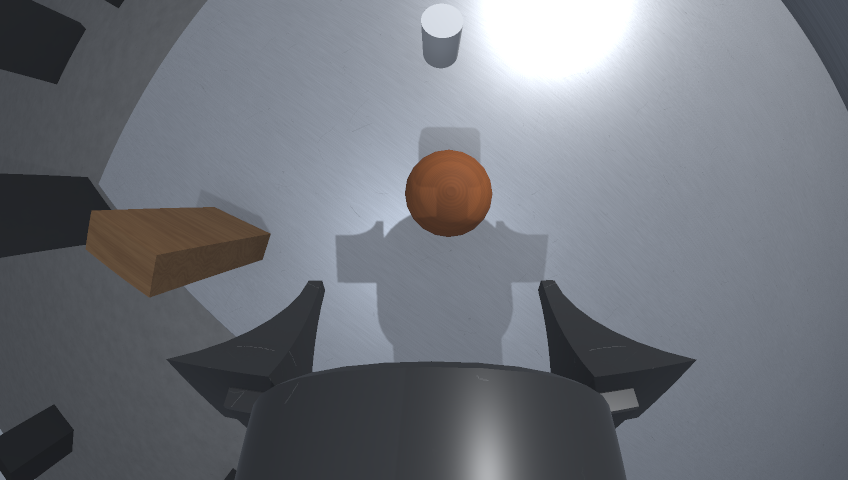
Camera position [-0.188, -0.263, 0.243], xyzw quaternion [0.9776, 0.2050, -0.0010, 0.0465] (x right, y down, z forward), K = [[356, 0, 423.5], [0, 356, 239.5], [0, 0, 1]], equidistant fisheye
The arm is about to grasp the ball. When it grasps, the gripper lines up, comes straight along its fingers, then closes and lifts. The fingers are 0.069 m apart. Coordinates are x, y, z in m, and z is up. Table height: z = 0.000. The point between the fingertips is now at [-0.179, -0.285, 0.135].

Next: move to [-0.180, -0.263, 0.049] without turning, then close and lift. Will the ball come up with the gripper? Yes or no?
No

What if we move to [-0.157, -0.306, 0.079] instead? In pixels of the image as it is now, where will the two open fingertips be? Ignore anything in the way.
[384, 317] and [525, 315]

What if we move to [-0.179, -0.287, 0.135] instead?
[321, 290] and [536, 290]

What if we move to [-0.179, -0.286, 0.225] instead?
[97, 459] and [762, 462]

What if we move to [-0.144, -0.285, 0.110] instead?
[423, 307] and [591, 302]

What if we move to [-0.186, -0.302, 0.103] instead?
[316, 295] and [482, 297]

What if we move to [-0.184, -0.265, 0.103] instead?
[352, 216] and [524, 216]

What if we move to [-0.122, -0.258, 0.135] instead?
[520, 280] and [689, 274]

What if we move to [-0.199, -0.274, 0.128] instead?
[289, 226] and [495, 225]
